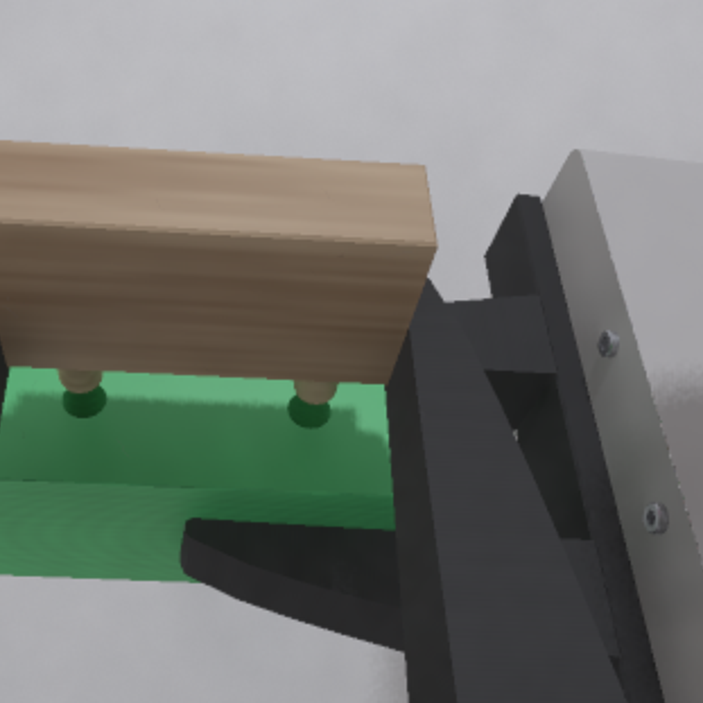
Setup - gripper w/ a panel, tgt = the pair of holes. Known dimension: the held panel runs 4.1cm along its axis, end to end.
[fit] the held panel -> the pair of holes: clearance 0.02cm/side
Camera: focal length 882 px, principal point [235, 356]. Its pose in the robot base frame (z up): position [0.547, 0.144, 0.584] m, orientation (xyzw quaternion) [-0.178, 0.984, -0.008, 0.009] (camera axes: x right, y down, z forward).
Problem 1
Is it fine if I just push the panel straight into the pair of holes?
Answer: Yes. It's lined up and straight, so guide it straight in.

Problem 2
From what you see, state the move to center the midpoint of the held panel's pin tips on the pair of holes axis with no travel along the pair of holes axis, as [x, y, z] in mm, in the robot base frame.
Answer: [0.0, 0.0, 0.0]

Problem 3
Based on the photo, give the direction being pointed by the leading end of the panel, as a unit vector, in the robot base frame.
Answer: [-0.13, 0.55, -0.83]

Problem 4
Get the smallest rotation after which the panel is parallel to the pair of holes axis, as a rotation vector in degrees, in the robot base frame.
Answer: [0, 0, 0]

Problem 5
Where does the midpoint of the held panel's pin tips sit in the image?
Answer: [198, 382]

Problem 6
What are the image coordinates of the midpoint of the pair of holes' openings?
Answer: [197, 404]

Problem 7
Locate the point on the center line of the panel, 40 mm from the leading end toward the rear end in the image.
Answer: [207, 198]

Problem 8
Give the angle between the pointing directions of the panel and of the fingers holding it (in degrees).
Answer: 92°

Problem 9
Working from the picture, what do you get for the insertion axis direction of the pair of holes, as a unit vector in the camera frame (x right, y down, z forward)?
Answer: [-0.06, 0.58, 0.81]

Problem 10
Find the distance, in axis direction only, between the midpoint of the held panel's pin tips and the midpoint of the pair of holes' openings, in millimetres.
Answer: 6.5 mm

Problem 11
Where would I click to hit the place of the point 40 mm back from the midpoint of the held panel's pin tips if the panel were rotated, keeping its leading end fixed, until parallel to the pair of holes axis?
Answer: [207, 197]

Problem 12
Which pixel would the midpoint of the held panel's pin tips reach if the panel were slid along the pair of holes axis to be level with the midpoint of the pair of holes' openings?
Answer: [197, 404]

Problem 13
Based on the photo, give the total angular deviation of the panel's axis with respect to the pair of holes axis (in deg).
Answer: 0°
